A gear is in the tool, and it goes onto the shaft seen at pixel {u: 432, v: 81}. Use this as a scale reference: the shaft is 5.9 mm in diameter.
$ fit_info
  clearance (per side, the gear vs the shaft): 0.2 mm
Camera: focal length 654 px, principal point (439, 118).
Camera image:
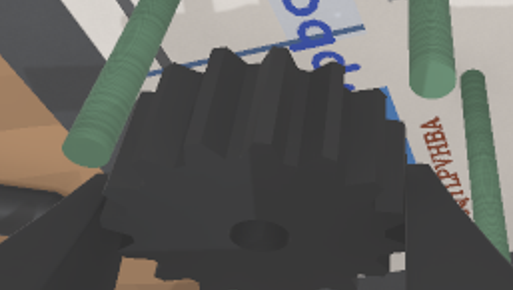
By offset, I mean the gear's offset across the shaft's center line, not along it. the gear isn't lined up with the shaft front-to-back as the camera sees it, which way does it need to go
forward, toward the camera
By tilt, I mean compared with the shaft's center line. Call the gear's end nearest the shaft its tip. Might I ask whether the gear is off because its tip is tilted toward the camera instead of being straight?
Yes
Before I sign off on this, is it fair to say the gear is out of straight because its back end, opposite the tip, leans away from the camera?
Yes
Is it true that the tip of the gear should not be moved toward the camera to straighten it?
Yes
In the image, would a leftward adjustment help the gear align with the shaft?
No
